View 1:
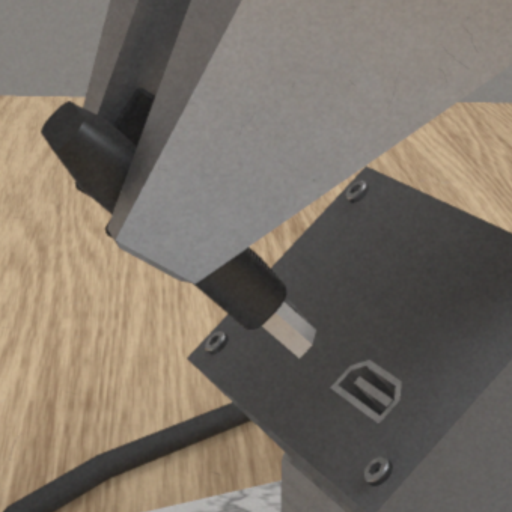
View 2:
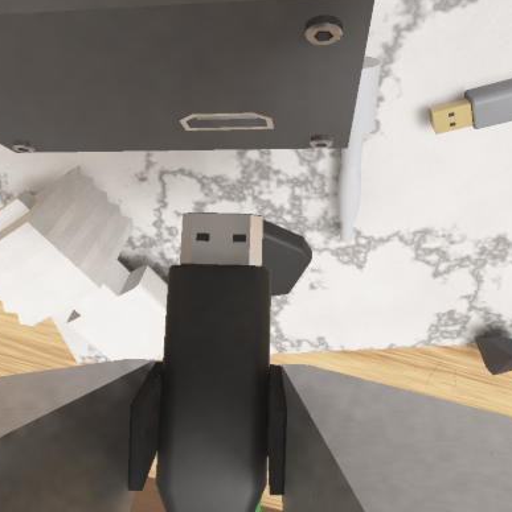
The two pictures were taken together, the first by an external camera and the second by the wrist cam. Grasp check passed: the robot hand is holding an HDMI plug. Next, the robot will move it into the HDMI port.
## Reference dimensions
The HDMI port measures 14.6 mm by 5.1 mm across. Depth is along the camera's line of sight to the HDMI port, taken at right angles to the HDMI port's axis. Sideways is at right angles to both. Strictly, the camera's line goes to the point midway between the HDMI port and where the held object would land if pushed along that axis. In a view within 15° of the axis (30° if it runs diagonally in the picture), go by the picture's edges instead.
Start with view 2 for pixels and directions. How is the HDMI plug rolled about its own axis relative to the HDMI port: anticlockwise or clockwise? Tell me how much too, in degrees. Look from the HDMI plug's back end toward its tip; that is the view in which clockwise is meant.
clockwise, 8°
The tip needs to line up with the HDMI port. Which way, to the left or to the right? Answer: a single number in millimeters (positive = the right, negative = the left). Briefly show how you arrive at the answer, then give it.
Tip at (222, 214), HDMI port at (226, 121)
Gap along the axis ≈ 16.8 mm
Pushed straight in, it lands at (227, 125)
Its miss has a component of 1.4 px to the right
Scale that way ≈ 5.5 px/mm
Offset = 1.4 / 5.5 = 0.3 mm
Answer: -0.3
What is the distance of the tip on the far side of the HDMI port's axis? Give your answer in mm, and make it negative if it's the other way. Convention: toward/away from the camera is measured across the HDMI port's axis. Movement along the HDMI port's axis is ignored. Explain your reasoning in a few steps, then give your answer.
View 2: tip at (222, 214), HDMI port at (226, 121)
View 1: tip at (295, 329), HDMI port at (369, 388)
Let g be the gap along the axis, d the offset away from view 2's camera, and s the offset to the right in view 2
s ≈ 0.3 mm
In view 2 it looks 16.1 mm out along the axis: 0.92 g + 0.39 d = 16.1
In view 1 it looks -1.8 mm across the axis (right is positive): -0.99 d - 0.1 s = -1.8
Solving: g = 16.7 mm, d = 1.8 mm
Answer: 1.8
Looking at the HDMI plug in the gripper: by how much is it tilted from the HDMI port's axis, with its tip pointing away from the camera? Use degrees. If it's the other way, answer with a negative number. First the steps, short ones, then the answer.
If it were straight, the HDMI plug would be seen about 78° from end-on
It's seen about 82° from end-on
Its back end leans 82 - 78 = 4° further from the camera, so its tip points nearer to the camera
Answer: -4
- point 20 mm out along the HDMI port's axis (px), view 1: (290, 307)
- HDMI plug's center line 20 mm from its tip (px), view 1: (204, 250)
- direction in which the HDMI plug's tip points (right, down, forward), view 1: [0.62, 0.61, 0.48]
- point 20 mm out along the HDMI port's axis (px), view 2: (220, 230)
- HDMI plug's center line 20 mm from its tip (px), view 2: (217, 332)
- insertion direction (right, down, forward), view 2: [0.03, -0.97, 0.25]
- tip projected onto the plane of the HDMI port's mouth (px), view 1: (361, 396)
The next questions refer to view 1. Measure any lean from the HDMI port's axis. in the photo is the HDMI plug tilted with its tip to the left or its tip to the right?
right
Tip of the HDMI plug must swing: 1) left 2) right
1
